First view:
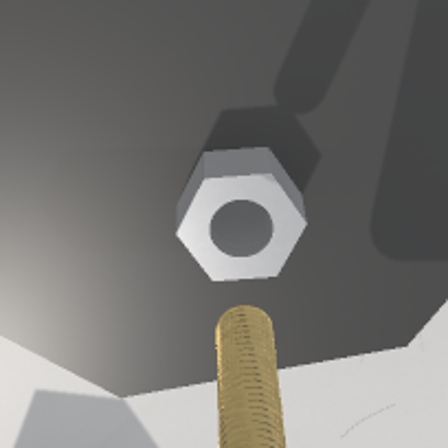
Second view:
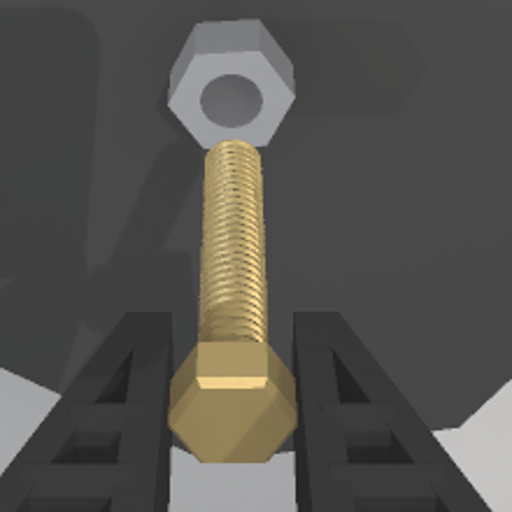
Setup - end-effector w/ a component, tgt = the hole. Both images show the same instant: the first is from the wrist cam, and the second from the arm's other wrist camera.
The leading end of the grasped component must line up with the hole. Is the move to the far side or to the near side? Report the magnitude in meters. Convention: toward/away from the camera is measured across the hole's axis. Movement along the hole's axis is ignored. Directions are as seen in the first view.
Near side, 0.003 m

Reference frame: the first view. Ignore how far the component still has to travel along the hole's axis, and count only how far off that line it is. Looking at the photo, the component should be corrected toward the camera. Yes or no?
Yes
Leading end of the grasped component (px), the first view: [244, 328]
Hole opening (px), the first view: [241, 228]
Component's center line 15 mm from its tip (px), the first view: [249, 413]
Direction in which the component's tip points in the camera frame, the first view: [0.01, -0.54, 0.84]
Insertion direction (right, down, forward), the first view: [0.01, -0.54, 0.84]
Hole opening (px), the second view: [231, 101]
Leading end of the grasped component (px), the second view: [233, 161]
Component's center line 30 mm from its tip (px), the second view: [233, 365]
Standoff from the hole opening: 0.017 m
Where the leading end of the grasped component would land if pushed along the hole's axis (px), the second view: [233, 78]
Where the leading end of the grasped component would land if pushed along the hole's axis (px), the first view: [239, 252]

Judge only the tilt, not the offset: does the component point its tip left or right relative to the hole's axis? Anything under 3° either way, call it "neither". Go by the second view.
neither
